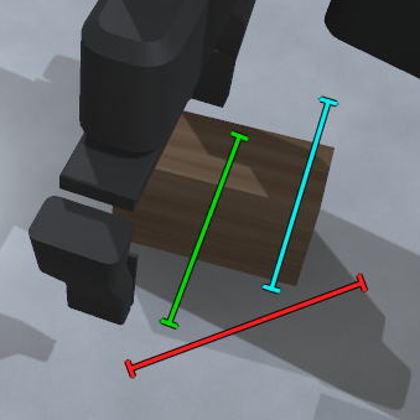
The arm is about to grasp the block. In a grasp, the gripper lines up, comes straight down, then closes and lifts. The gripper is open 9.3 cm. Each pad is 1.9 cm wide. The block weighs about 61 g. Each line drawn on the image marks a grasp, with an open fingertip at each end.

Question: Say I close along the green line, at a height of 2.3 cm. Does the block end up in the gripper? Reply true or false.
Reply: true
